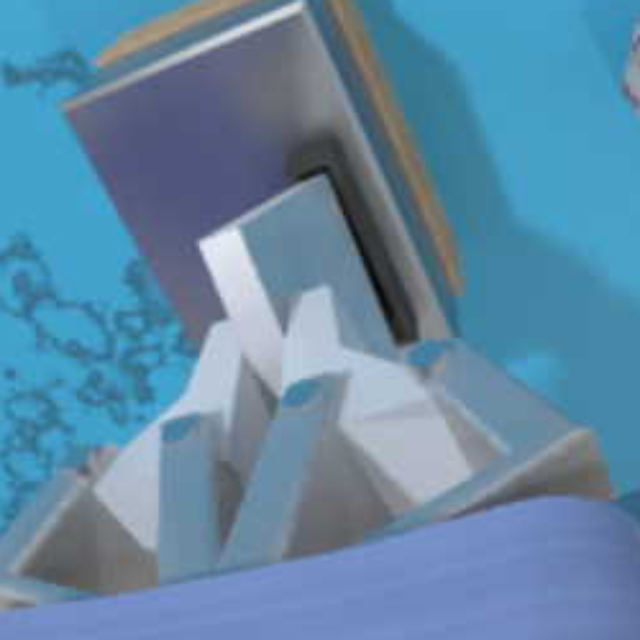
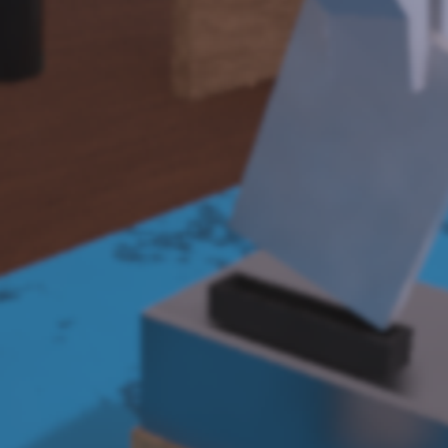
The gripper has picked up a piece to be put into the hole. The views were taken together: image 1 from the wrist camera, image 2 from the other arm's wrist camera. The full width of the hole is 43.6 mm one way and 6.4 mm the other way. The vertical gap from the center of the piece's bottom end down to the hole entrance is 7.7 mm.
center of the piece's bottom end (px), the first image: (352, 279)
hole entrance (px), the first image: (354, 260)
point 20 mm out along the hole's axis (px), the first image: (349, 312)
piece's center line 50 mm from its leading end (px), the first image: (297, 358)
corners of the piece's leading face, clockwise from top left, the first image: (298, 184), (326, 173), (405, 372), (378, 381)
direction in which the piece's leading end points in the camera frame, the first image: [0.24, -0.09, 0.97]
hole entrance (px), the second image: (308, 304)
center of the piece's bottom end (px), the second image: (310, 273)
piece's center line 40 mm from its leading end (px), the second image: (373, 117)
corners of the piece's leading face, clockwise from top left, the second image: (226, 226), (242, 218), (396, 320), (383, 330)
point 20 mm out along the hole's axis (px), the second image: (314, 220)
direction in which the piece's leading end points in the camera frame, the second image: [-0.31, 0.76, 0.57]
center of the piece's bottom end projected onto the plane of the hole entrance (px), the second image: (308, 304)
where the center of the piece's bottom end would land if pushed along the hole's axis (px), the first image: (354, 261)
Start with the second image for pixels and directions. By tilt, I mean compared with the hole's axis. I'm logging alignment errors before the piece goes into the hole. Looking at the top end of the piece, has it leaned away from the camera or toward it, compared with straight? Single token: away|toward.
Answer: toward
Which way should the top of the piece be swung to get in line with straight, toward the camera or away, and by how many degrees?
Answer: Away from the camera, 10°
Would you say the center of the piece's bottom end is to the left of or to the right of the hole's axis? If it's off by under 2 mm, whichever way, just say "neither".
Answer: neither
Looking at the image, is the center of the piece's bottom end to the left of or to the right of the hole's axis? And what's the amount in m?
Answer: 0.000 m
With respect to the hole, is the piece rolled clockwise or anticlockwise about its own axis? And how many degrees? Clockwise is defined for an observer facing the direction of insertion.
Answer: anticlockwise, 1°
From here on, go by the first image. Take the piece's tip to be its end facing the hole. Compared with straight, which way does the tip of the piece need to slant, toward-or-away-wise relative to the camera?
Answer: Toward the camera
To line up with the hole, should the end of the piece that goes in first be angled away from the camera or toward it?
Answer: toward
